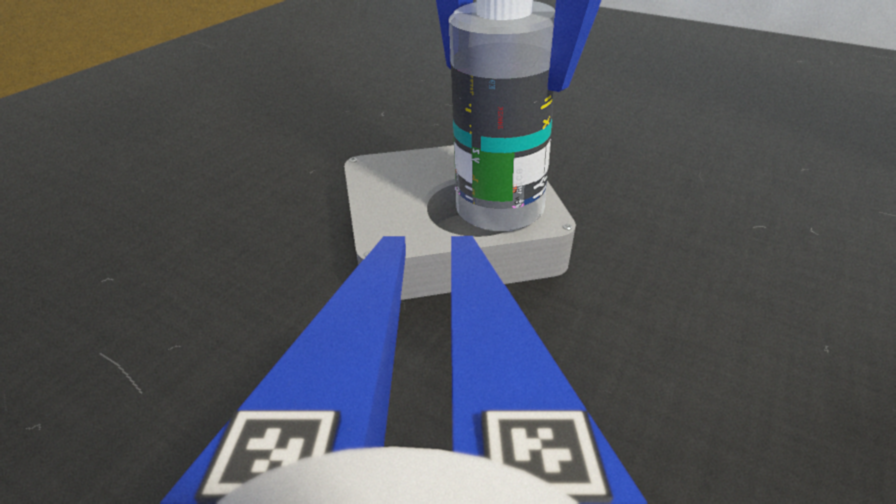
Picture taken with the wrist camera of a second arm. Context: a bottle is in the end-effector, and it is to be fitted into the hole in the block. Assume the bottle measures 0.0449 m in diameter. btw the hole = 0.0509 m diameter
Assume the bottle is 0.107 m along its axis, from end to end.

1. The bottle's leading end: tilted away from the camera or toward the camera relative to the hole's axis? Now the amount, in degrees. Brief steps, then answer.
Leading end at [500, 207]
50 mm back along its center line: [502, 116]
If it were straight, that would be at [506, 117]
The difference has a component of 1.0 px away from the camera
At about 0.97 px/mm, that's 1.0 / 0.97 = 1.0 mm
Its tail end leans asin(1.0 / 50) = 1° that way, so its leading end points toward the camera
Answer: 1 deg toward
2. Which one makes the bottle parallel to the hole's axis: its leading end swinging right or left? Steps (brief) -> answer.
Leading end at [500, 207]
50 mm back along its center line: [502, 116]
If it were straight, that would be at [506, 117]
The difference has a component of 4.6 px left
At about 2.2 px/mm, that's 4.6 / 2.2 = 2.1 mm
Its tail end leans asin(2.1 / 50) = 2° that way, so its leading end points right
Answer: Left
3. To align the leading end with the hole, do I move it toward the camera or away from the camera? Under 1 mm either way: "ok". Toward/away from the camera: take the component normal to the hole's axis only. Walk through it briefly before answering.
Leading end at [500, 207], hole at [475, 204]
Gap along the axis ≈ 1.3 mm
Pushed straight in, it lands at [500, 209]
Its miss has a component of 4.1 px toward the camera
Scale that way ≈ 1.1 px/mm
Offset = 4.1 / 1.1 = 3.7 mm
Answer: Away
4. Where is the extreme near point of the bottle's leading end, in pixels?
[499, 231]
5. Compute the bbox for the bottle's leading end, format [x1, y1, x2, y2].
[460, 187, 540, 231]
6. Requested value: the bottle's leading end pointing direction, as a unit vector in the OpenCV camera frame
[0.04, 0.79, 0.62]
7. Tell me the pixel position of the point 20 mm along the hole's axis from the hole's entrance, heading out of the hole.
[476, 171]
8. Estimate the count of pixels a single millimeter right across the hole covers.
1.9
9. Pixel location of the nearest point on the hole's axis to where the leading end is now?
[475, 202]
